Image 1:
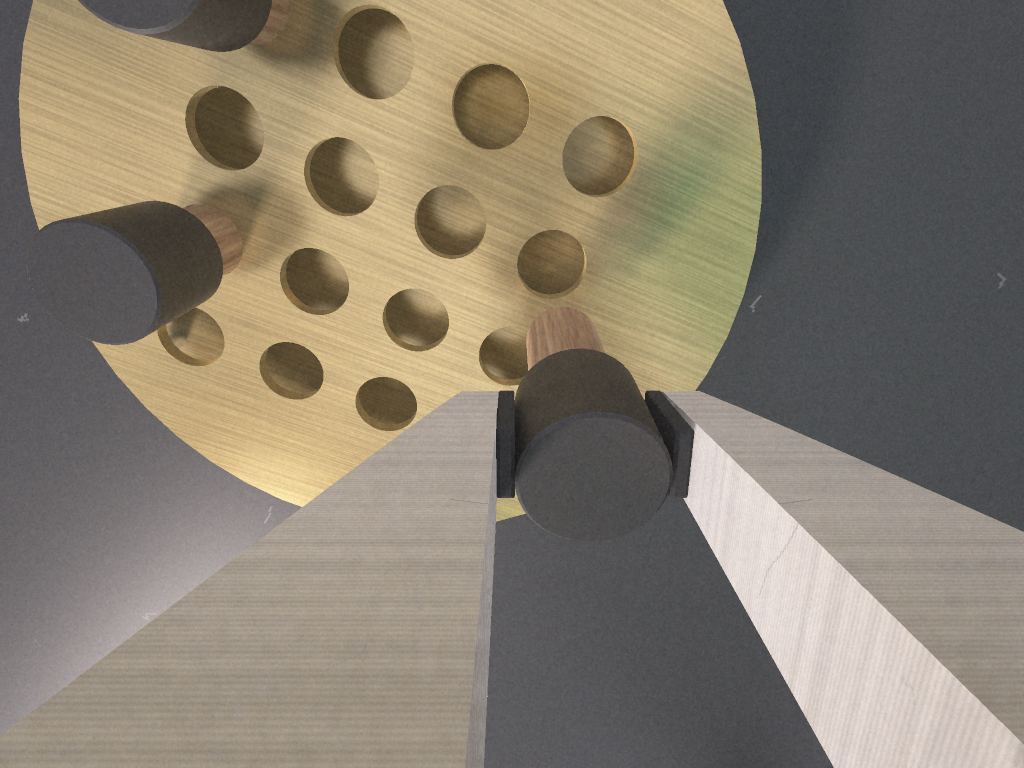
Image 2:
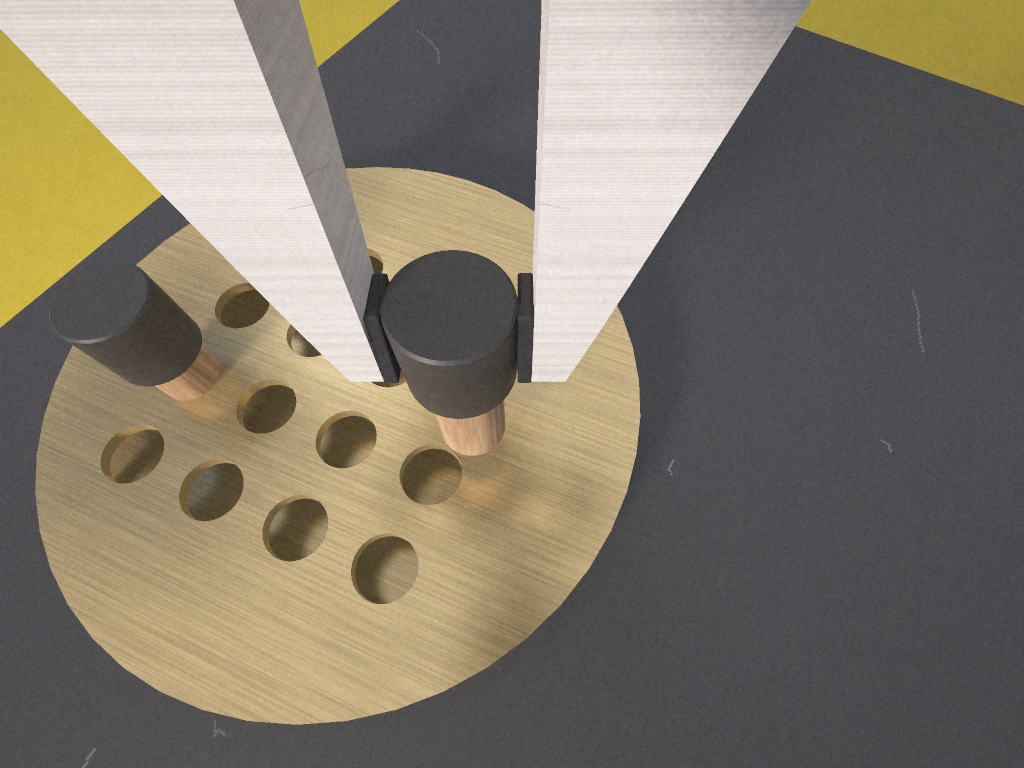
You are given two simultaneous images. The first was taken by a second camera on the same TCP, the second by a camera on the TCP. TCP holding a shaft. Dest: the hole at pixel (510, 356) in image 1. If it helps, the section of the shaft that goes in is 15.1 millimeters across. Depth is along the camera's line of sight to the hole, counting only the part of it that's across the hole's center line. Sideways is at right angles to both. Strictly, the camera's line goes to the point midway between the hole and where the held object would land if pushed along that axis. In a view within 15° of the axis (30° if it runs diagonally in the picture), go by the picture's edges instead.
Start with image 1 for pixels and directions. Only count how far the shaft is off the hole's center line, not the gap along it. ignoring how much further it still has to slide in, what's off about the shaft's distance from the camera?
it's too close
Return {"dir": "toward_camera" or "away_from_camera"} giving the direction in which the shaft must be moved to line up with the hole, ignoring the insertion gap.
{"dir": "away_from_camera"}
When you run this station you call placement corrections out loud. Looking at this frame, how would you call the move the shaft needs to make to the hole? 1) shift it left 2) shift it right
1
